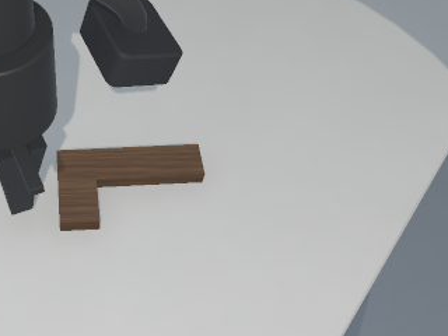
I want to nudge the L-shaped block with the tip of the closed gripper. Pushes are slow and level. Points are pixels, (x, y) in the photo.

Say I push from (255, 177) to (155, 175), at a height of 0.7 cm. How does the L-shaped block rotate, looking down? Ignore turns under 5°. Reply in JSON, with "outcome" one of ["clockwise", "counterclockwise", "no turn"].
{"outcome": "no turn"}
